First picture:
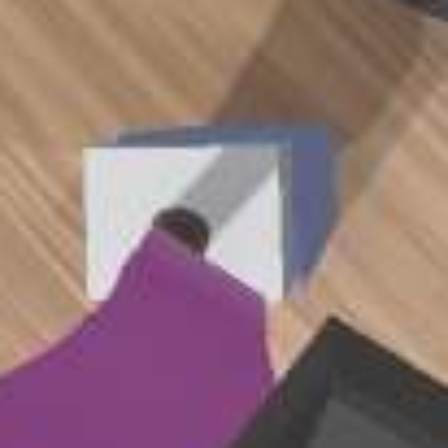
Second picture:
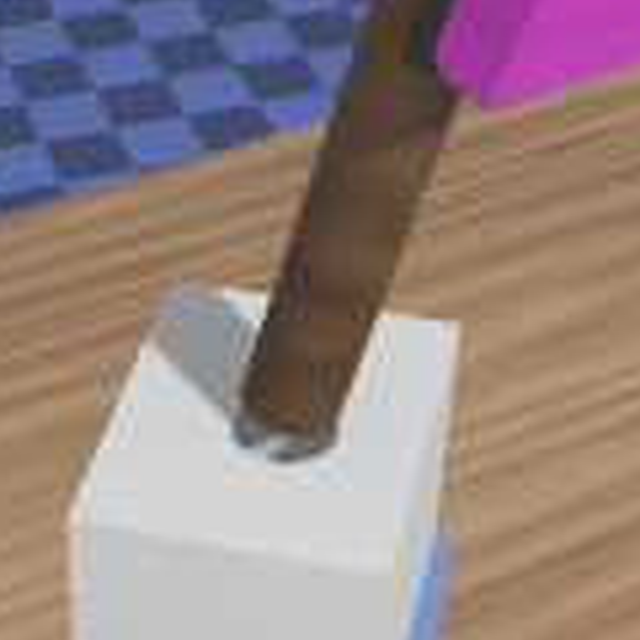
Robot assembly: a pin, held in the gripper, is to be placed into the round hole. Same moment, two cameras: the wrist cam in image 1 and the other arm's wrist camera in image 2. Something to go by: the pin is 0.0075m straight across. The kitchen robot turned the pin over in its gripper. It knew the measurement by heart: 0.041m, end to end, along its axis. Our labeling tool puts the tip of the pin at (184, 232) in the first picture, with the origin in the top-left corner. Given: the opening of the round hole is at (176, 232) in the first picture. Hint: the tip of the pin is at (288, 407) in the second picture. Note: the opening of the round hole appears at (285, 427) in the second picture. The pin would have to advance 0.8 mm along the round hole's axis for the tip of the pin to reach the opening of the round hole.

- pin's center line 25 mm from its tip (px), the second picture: (390, 119)
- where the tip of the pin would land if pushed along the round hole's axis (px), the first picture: (185, 231)
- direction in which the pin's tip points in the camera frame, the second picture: [-0.18, 0.65, 0.74]
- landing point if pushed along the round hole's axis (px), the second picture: (287, 416)
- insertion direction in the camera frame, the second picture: [0.04, 0.69, 0.72]
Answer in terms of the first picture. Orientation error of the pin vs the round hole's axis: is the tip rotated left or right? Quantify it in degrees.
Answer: left, 2 deg
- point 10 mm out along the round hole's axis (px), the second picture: (290, 315)
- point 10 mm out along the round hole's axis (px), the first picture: (165, 239)
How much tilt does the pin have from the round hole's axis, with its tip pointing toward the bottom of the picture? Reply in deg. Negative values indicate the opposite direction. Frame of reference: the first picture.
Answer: -13
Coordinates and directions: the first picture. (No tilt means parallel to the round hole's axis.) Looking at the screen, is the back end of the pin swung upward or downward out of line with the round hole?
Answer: downward
